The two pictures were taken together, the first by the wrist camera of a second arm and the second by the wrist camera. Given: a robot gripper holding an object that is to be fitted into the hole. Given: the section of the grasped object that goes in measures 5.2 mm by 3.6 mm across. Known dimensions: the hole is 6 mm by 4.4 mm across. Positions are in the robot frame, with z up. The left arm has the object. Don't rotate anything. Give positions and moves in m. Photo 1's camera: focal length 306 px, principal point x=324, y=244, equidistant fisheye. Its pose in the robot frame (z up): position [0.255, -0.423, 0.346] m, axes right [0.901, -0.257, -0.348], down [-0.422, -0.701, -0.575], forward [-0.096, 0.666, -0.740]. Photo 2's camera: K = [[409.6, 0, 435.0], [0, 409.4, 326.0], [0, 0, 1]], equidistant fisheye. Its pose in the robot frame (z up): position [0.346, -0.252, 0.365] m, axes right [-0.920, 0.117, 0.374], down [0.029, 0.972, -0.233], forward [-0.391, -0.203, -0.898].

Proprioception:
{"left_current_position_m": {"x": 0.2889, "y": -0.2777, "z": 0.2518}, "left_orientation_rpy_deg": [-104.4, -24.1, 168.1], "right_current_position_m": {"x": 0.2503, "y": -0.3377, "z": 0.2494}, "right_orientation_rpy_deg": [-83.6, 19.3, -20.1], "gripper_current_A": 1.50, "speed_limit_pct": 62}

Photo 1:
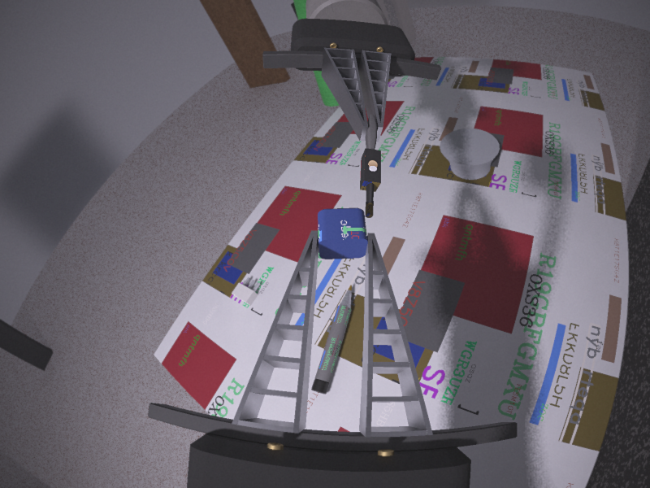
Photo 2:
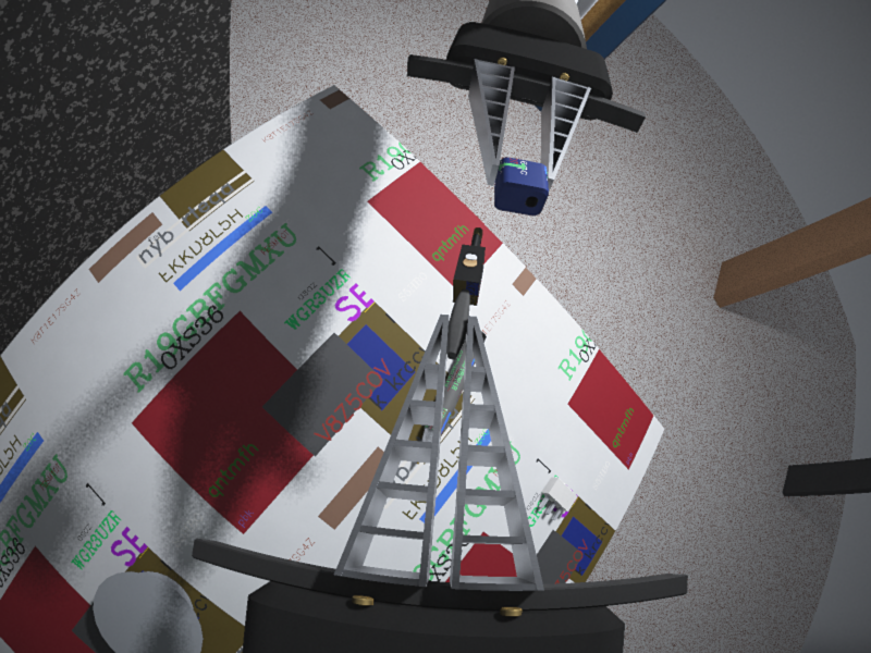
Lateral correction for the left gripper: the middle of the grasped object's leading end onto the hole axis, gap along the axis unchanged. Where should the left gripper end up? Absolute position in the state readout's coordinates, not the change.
{"x": 0.2752, "y": -0.2761, "z": 0.2702}
